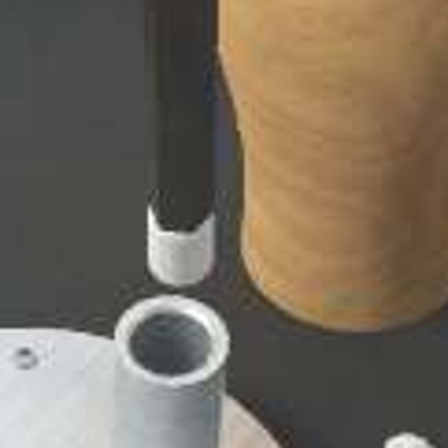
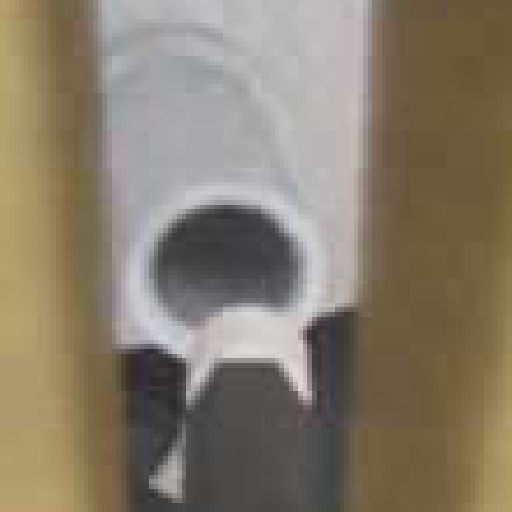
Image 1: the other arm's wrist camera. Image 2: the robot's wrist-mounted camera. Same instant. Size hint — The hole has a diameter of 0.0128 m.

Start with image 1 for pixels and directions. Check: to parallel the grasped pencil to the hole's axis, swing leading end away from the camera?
No
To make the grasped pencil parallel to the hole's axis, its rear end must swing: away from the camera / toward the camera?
Away
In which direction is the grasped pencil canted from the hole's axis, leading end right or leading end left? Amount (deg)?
Right, 2.0 deg
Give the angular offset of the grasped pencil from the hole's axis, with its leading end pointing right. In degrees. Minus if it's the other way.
2.0
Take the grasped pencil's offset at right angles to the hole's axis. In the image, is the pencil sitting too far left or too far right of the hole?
Right
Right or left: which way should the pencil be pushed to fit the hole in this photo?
It should be pushed to the left.
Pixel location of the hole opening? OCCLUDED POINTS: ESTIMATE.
(171, 340)
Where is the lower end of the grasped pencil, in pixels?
(180, 262)
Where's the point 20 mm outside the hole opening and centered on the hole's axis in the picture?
(176, 253)
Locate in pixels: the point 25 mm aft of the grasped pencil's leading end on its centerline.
(180, 161)
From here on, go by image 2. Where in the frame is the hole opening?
(226, 274)
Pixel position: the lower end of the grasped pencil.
(248, 356)
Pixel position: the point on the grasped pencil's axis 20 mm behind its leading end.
(248, 434)
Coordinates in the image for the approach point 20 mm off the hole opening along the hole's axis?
(254, 357)
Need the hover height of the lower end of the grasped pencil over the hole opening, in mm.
17.9 mm
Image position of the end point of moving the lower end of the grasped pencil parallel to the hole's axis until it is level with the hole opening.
(223, 282)
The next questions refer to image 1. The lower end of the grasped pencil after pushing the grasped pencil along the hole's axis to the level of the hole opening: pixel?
(176, 340)
